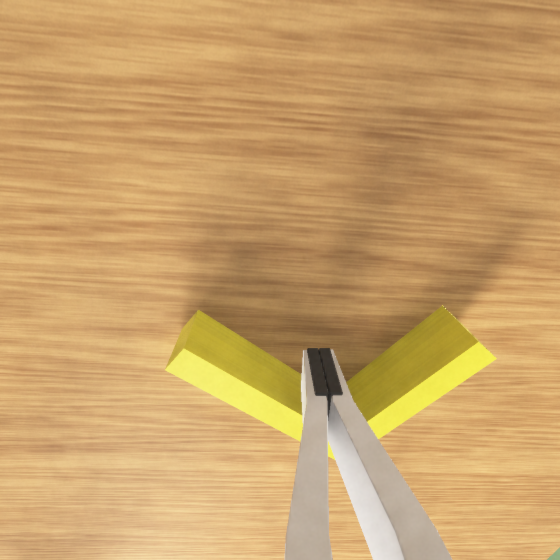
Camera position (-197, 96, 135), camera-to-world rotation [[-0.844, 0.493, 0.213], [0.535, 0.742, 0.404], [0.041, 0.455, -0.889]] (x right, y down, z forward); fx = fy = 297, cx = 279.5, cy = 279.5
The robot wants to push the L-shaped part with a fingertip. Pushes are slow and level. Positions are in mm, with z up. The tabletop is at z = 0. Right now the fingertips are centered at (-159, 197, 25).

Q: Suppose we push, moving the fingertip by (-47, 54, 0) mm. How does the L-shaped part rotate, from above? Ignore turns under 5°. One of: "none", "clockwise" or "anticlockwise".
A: clockwise
